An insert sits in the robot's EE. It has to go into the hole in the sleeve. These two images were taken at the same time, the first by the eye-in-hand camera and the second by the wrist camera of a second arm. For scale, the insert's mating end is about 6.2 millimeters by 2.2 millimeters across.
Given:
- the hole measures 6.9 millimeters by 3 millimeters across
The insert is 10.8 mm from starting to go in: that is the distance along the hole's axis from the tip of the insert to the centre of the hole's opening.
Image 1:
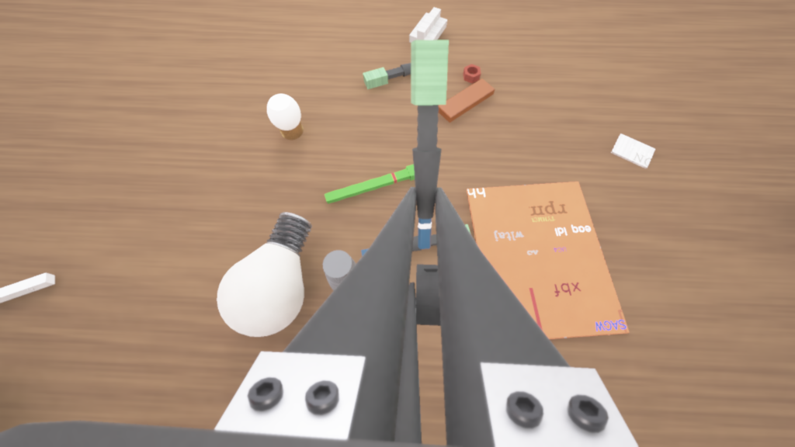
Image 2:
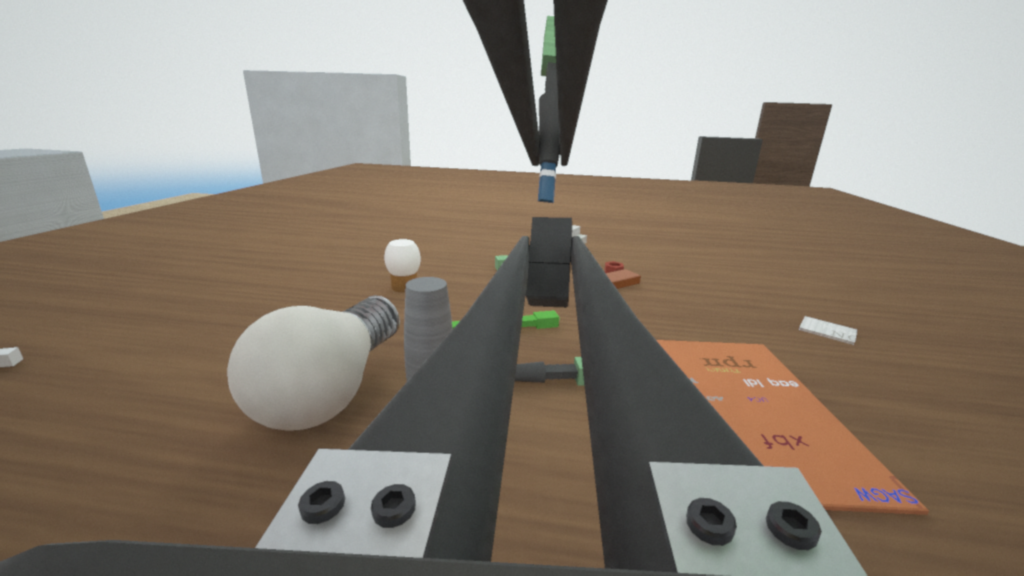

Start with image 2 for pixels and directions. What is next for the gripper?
Twist the insert 11° clockwise, as seen from its back end. Move the insert 3 mm right and 2 mm closer to the camera. Then slide it straight in.
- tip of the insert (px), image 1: (424, 247)
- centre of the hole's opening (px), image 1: (431, 270)
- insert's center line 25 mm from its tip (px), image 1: (425, 198)
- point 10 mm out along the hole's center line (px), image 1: (431, 251)
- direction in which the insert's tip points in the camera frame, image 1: [0.01, 0.92, 0.40]
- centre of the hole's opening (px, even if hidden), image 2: (552, 224)
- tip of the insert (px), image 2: (546, 201)
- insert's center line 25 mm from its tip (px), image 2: (550, 145)
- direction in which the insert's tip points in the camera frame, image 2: [-0.09, 0.94, -0.34]
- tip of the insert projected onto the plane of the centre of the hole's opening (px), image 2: (544, 226)
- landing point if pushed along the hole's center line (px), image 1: (424, 267)
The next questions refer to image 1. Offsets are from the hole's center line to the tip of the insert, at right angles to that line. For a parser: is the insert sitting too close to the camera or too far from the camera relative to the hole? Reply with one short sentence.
It is too far from the camera.
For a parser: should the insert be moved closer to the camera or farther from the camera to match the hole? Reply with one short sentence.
It should be moved closer to the camera.
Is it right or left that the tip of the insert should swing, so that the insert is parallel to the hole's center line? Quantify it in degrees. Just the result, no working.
0°
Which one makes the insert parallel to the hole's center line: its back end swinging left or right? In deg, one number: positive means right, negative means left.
0
